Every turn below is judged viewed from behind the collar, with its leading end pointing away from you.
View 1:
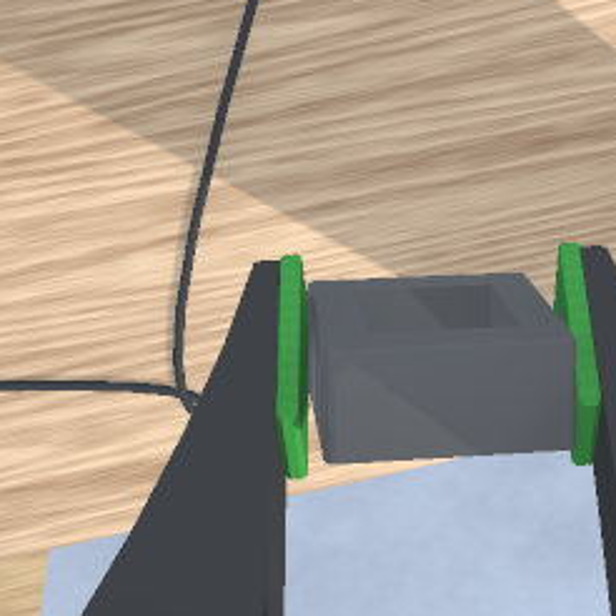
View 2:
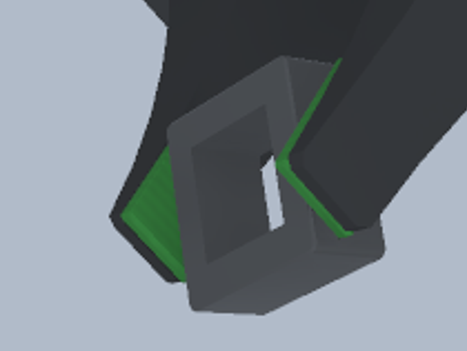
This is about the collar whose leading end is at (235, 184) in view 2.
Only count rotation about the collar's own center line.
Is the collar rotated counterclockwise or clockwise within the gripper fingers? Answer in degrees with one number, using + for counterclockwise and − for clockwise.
-7

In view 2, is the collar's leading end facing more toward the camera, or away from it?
Toward
